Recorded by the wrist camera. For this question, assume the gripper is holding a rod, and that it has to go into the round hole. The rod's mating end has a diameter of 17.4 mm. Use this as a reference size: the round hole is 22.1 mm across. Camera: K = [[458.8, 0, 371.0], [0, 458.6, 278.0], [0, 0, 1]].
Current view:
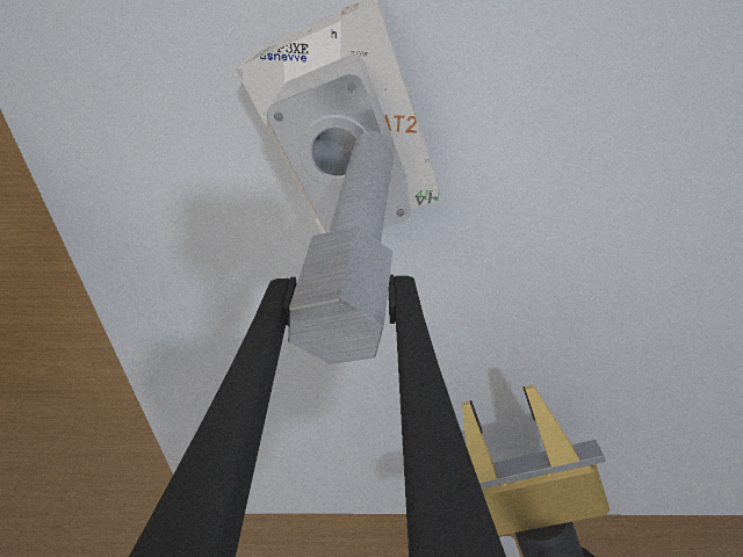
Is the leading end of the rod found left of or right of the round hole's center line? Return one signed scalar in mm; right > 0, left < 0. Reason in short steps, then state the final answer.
Tip at [374, 149], round hole at [336, 153]
Gap along the axis ≈ 10.3 mm
Pushed straight in, it lands at [374, 140]
Its miss has a component of 36.4 px right
Scale that way ≈ 2.26 px/mm
Offset = 36.4 / 2.26 = 16.1 mm
=> 16.1
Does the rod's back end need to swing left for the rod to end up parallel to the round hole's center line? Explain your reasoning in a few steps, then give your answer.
Tip at [374, 149]
50 mm back along its center line: [358, 220]
If it were straight, that would be at [374, 205]
The difference has a component of 13.7 px left
At about 2.95 px/mm, that's 13.7 / 2.95 = 4.6 mm
Its back end leans asin(4.6 / 50) = 5° that way, so its tip points right
=> No
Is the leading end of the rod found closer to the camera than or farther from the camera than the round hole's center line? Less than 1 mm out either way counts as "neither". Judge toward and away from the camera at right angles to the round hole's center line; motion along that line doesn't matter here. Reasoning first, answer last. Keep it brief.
Tip at [374, 149], round hole at [336, 153]
Gap along the axis ≈ 10.3 mm
Pushed straight in, it lands at [374, 140]
Its miss has a component of 17.0 px closer to the camera
Scale that way ≈ 2.19 px/mm
Offset = 17.0 / 2.19 = 7.8 mm
=> Closer
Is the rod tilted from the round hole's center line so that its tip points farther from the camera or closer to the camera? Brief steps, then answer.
If it were straight, the rod would be seen about 21° from end-on
It's seen about 29° from end-on
Its back end leans 29 - 21 = 8° farther from the camera, so its tip points closer to the camera
=> Closer
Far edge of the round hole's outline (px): [335, 176]
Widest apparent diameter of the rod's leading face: 35 px
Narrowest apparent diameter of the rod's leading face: 32 px
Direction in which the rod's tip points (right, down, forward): [0.11, -0.69, 0.71]
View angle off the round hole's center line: 22 degrees
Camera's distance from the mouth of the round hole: 21.3 cm
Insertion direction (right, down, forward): [0.00, -0.60, 0.80]
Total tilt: 10 degrees
